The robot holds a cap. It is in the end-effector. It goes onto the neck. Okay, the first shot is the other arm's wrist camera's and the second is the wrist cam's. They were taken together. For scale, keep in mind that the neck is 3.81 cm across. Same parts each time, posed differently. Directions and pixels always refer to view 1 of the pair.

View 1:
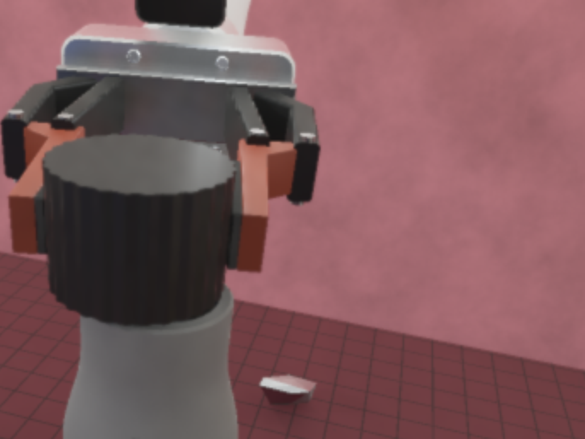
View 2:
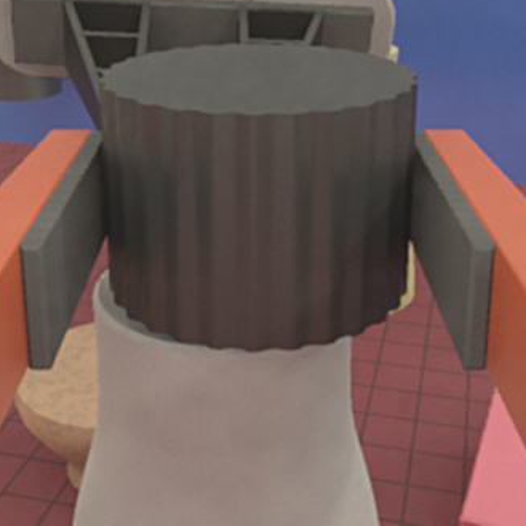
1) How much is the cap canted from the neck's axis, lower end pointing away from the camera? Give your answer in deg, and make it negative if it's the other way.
0
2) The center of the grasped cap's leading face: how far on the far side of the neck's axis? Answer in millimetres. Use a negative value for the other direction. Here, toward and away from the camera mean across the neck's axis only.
1.6
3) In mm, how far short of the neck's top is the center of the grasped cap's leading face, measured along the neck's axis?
1.7 mm

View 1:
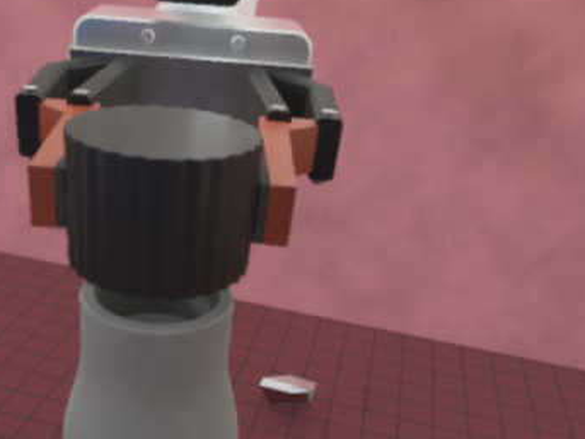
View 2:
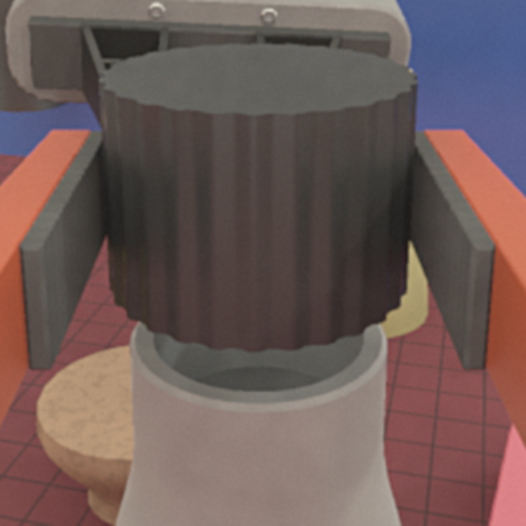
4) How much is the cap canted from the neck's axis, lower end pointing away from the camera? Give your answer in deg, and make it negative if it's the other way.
0
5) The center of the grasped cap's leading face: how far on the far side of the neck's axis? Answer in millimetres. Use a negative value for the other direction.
0.0
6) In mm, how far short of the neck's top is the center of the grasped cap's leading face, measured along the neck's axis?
9.3 mm

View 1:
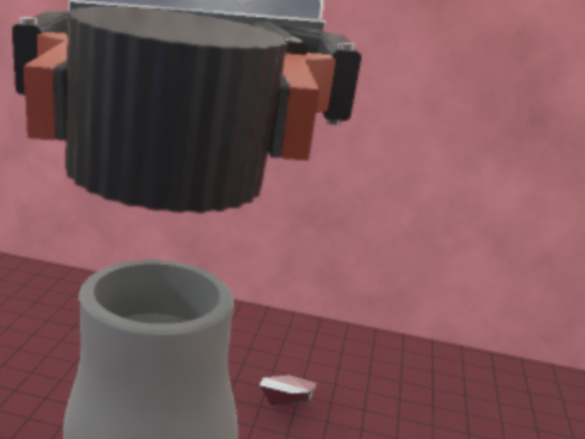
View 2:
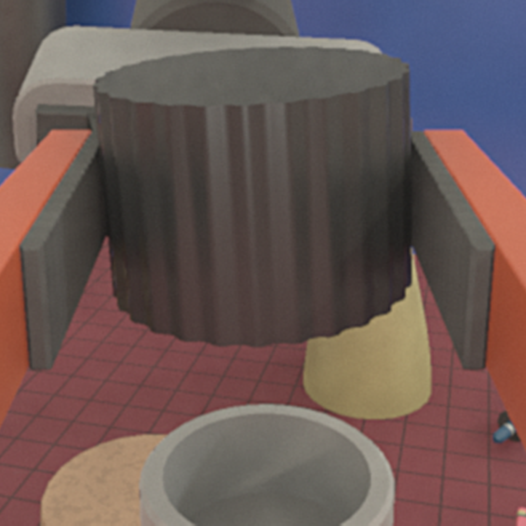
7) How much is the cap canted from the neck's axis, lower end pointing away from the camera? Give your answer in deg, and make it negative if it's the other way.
0
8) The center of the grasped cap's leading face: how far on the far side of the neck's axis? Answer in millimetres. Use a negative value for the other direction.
-2.8
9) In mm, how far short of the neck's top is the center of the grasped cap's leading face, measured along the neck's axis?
30.3 mm

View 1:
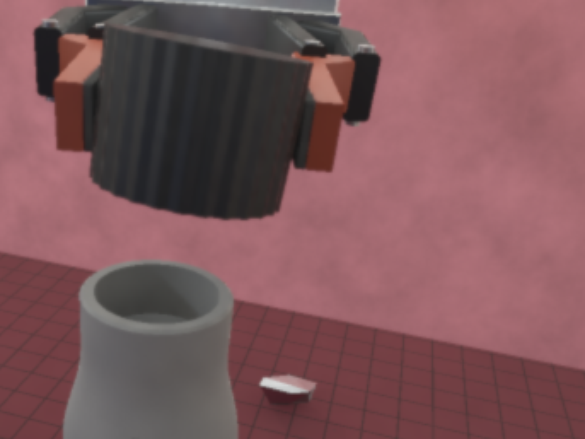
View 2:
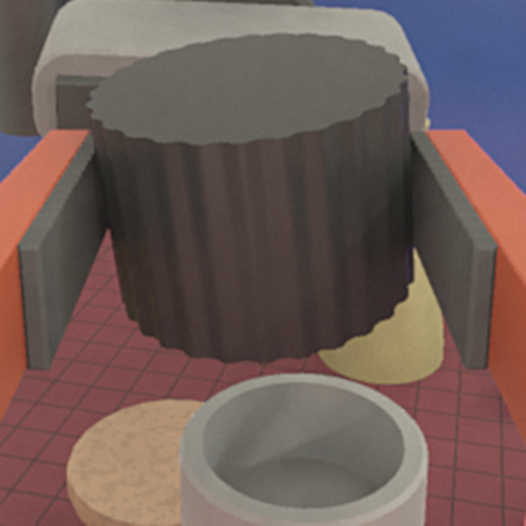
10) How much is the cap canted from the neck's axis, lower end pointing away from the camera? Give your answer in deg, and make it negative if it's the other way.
-6
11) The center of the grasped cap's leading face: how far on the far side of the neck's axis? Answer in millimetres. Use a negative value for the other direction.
-2.0
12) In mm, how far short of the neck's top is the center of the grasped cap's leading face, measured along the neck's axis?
27.2 mm

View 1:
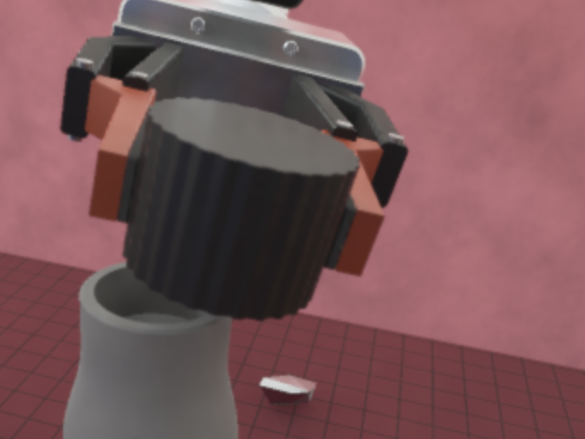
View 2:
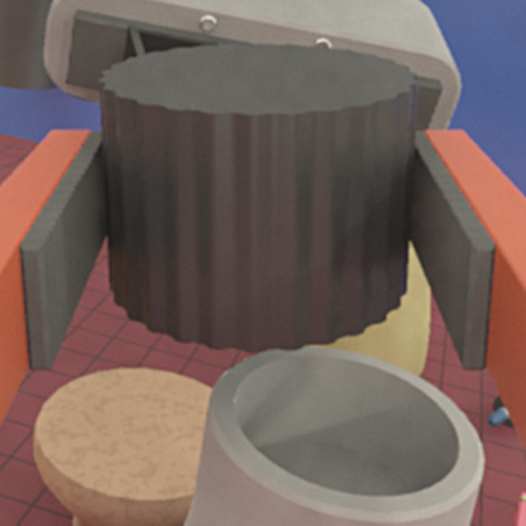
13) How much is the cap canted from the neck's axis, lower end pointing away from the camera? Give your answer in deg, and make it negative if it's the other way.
0
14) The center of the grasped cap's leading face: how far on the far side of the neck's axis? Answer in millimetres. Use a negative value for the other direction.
-12.5
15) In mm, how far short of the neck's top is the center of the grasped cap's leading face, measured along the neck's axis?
13.6 mm
